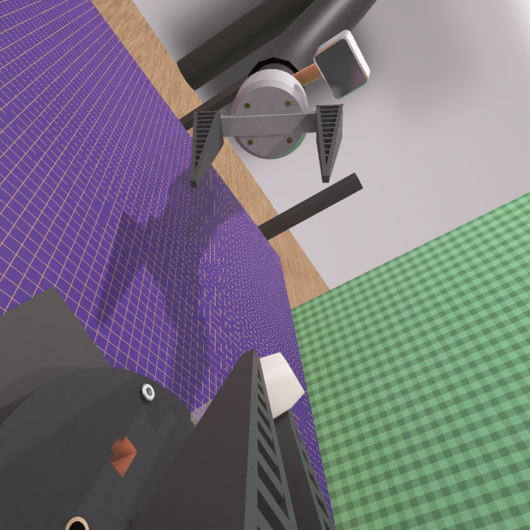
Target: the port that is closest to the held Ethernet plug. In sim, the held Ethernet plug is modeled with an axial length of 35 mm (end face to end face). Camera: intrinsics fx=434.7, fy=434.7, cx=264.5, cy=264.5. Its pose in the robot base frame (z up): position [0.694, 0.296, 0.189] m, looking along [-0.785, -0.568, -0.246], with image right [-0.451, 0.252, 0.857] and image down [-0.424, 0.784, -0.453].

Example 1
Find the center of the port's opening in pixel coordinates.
x=124, y=456

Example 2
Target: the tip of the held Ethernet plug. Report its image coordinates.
x=199, y=430

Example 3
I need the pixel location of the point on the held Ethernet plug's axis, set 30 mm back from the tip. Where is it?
x=279, y=379

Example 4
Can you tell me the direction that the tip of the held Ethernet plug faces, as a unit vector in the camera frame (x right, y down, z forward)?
[-0.86, 0.51, -0.10]

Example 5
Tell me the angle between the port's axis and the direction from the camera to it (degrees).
50.6°

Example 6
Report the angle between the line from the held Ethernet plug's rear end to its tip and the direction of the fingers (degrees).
101.6°

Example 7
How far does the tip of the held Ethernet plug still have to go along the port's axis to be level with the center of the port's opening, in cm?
2.83 cm

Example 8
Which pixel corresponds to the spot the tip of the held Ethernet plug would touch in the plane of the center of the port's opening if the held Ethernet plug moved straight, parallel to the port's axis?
x=129, y=460

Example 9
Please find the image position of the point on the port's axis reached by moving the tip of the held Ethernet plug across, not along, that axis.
x=194, y=425

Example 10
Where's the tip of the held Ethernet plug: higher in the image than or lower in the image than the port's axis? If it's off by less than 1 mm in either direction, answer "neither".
Lower

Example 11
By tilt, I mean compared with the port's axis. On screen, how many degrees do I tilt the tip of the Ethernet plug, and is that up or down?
8.2°, up

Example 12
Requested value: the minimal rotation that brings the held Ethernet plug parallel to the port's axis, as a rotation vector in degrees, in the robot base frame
[-14, 14, 0]

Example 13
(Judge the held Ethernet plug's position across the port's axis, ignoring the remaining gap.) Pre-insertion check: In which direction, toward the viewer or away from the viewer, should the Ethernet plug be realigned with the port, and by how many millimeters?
Toward the viewer, 1.9 mm

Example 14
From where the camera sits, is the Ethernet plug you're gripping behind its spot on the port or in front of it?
Behind

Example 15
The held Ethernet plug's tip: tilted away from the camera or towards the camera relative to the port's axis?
Towards

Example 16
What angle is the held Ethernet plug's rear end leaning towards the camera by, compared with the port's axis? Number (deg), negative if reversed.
-18.5

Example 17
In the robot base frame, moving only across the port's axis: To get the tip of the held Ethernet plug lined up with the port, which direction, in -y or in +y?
-y

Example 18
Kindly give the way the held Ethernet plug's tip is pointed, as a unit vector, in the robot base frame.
[0.25, 0.24, -0.94]

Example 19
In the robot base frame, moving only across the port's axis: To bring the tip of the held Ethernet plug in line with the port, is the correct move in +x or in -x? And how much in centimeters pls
+x, 0.25 cm
